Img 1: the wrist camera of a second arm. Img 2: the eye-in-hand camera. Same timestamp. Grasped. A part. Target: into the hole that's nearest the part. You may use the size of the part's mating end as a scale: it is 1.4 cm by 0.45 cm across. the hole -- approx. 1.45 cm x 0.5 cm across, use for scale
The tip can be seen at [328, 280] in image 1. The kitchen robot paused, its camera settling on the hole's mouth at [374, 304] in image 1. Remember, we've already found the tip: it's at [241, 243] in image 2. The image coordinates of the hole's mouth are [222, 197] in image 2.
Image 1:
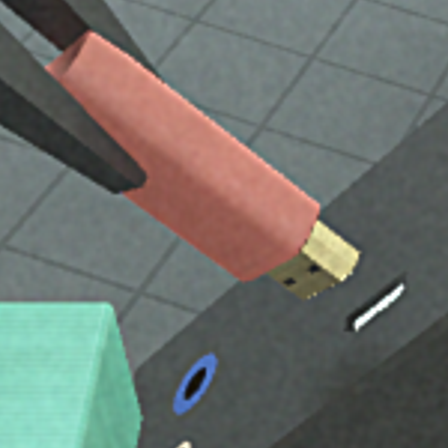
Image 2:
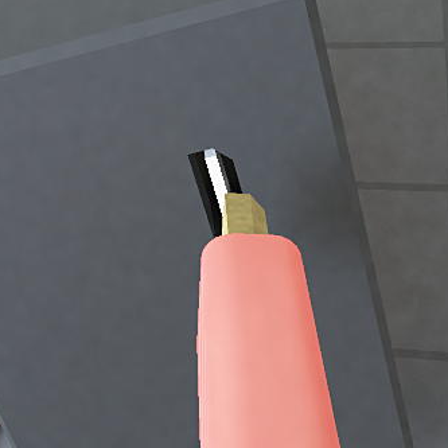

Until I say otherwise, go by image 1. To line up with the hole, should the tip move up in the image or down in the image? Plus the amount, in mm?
1 mm up
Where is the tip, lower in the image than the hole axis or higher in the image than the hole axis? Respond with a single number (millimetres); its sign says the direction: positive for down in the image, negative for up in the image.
+1
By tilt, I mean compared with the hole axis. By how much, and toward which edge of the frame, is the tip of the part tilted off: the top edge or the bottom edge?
3° toward the bottom edge
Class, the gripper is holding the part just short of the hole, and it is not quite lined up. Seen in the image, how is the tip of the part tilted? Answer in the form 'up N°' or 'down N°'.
down 3°
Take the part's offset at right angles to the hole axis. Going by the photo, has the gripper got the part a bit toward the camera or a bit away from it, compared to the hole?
A bit toward the camera, 1 mm.
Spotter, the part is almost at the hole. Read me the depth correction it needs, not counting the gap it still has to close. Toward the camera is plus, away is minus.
-1 mm
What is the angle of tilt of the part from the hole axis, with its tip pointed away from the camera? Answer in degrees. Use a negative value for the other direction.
-1
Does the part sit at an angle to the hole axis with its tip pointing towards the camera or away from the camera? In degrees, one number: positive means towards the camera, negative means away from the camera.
+1
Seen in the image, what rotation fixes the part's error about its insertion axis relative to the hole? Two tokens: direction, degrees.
anticlockwise 17
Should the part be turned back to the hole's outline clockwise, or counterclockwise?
counterclockwise
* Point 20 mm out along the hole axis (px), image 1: [271, 233]
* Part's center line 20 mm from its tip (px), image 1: [223, 201]
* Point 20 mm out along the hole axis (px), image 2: [242, 315]
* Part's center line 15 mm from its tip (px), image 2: [251, 342]
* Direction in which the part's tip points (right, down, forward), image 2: [0.06, -0.43, 0.90]
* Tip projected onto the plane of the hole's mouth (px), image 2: [232, 197]
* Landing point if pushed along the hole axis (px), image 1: [372, 310]
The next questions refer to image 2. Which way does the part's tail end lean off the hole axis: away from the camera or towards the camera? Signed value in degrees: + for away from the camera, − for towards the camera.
-1
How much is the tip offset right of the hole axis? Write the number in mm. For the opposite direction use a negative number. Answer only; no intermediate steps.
+1
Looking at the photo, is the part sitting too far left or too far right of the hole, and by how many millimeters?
Too far right, 1 mm
